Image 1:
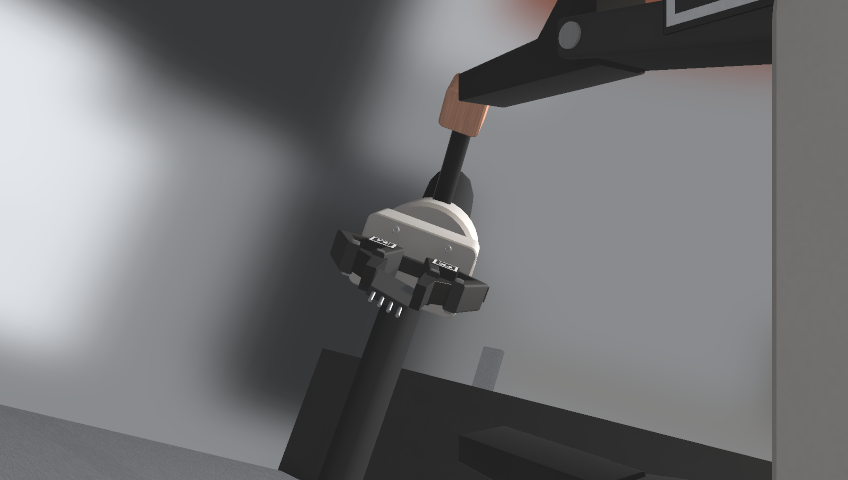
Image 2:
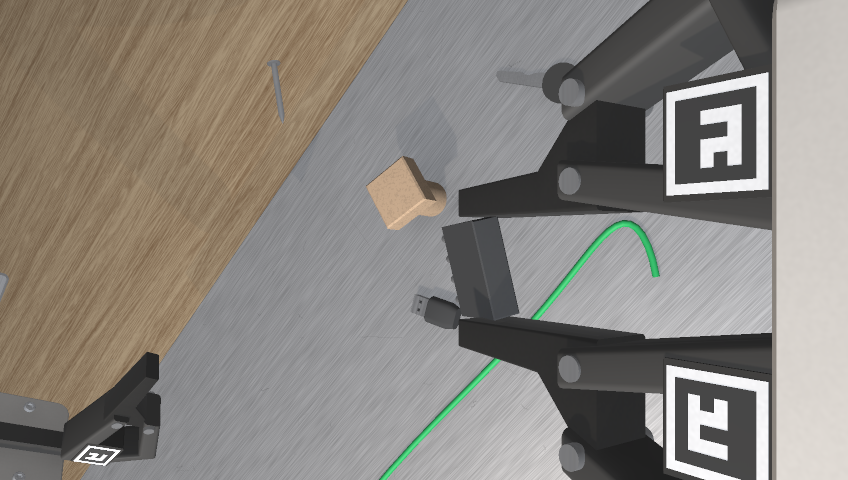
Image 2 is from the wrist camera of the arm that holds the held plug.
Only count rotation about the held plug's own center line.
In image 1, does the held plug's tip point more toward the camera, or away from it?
Toward

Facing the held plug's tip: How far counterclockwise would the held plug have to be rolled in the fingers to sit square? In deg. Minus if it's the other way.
13
